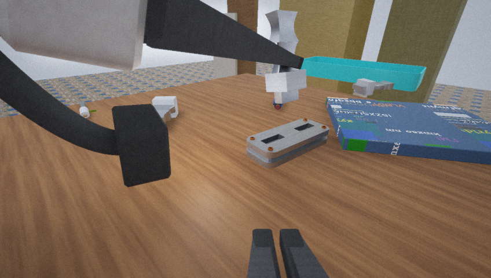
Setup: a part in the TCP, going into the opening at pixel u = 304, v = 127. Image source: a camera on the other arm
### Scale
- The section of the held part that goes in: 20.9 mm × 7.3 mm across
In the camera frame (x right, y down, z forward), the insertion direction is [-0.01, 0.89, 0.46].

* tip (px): (287, 101)
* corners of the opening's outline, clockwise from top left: (293, 128), (308, 123), (314, 125), (300, 131)
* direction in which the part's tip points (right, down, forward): [0.12, 0.95, 0.30]
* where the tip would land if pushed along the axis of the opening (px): (283, 134)
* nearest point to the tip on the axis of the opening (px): (308, 96)

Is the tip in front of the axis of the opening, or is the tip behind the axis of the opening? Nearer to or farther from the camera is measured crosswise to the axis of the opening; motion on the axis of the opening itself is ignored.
in front

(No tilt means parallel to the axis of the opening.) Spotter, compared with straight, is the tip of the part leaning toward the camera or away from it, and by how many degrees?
Toward the camera, 8°

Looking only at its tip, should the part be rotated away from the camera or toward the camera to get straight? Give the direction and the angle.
Away from the camera, 8°

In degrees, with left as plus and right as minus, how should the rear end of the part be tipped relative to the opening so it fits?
-10°

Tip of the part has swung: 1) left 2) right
2

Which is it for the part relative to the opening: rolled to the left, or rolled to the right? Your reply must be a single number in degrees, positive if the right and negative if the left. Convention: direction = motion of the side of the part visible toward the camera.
3

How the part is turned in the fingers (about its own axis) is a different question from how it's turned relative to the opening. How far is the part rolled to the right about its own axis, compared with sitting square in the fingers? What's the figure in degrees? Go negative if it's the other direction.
11
